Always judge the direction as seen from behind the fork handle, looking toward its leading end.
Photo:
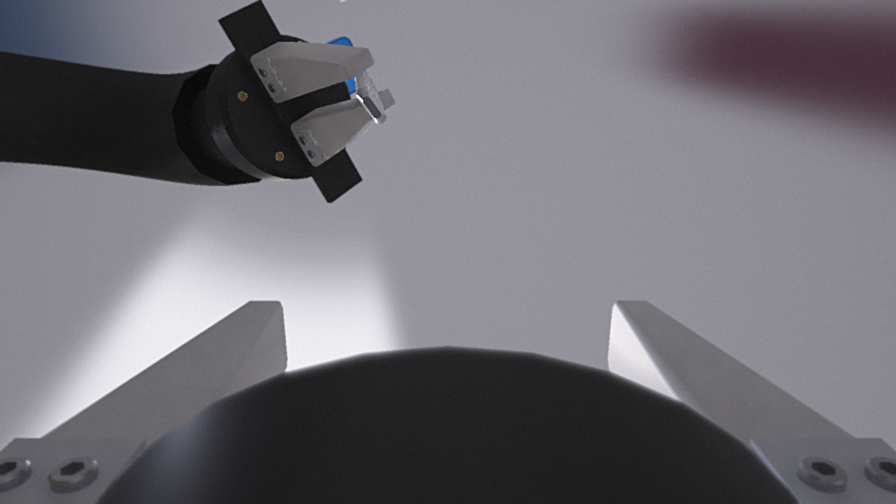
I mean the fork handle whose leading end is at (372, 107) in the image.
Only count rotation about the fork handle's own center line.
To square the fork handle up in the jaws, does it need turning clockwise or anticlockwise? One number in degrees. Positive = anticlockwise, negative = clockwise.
9
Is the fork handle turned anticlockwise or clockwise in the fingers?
clockwise
